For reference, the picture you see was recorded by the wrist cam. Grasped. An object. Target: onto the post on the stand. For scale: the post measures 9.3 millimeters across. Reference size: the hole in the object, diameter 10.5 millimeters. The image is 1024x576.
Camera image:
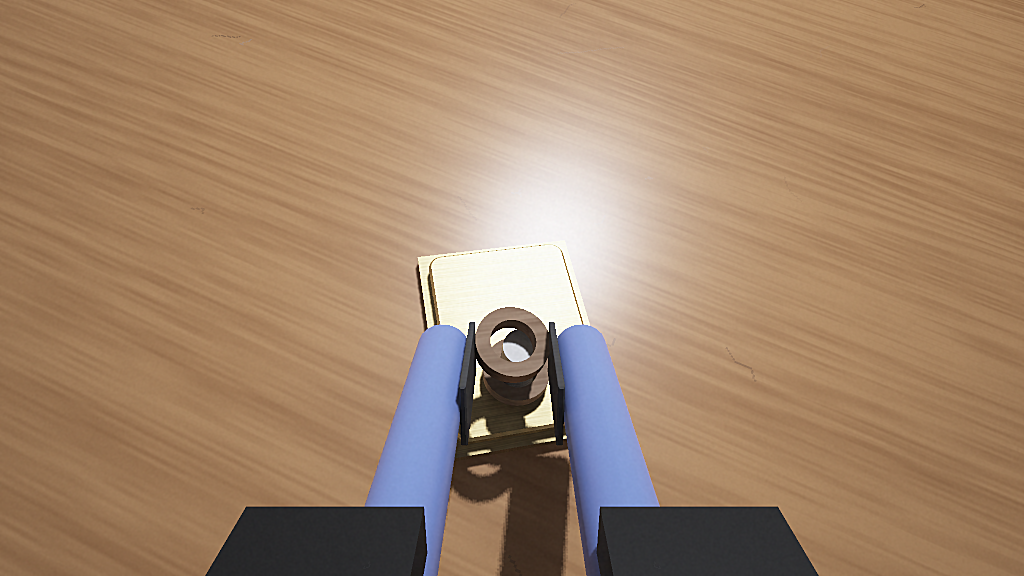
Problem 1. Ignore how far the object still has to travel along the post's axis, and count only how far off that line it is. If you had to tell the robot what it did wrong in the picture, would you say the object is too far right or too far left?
I'd say it's too far left.
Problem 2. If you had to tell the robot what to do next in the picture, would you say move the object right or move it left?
I'd say move it right.
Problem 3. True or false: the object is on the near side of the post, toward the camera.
True
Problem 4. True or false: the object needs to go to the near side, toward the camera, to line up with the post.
False
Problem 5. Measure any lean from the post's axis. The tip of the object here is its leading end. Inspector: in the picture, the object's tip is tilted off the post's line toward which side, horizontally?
Left
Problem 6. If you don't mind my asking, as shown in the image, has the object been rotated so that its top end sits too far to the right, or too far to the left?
Its top end sits 3.8° too far to the right.
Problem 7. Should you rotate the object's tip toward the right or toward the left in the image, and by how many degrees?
Toward the right, 3.8°
